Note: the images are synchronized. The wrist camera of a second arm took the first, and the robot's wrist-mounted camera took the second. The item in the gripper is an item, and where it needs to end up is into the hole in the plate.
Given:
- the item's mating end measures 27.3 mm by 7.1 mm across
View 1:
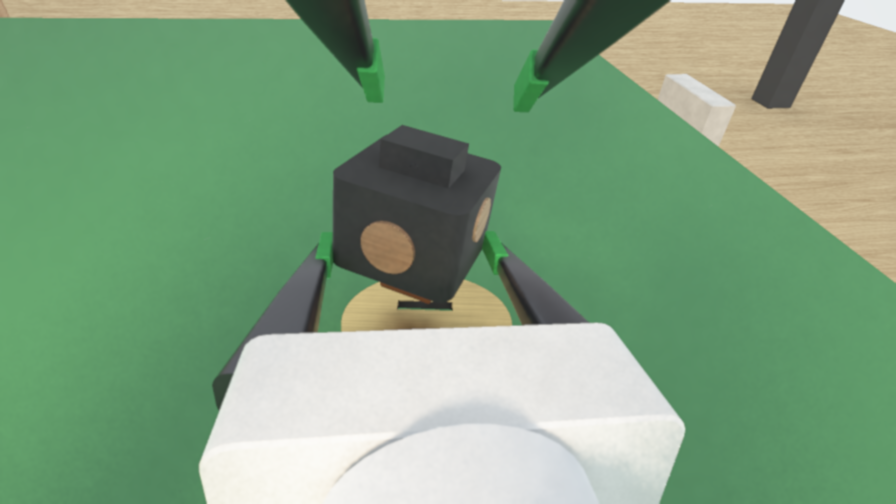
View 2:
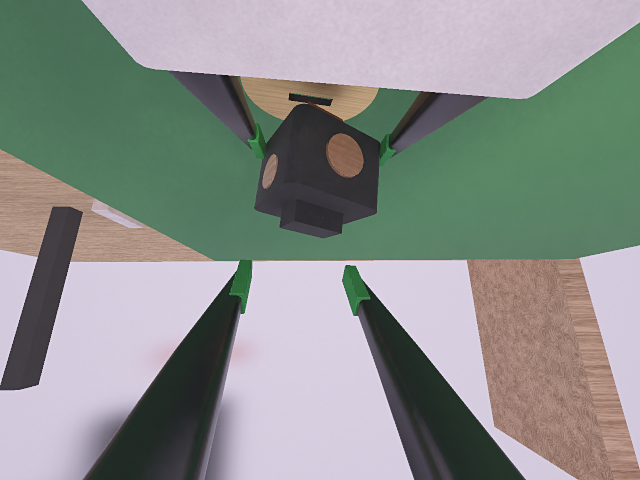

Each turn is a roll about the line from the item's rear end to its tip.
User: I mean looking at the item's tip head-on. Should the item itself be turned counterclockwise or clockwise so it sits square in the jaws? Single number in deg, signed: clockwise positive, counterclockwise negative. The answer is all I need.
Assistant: 28
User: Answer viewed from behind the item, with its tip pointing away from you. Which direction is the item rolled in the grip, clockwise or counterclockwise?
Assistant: clockwise
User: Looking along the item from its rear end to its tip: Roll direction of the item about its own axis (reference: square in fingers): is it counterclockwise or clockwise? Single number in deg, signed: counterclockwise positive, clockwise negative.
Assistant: -28
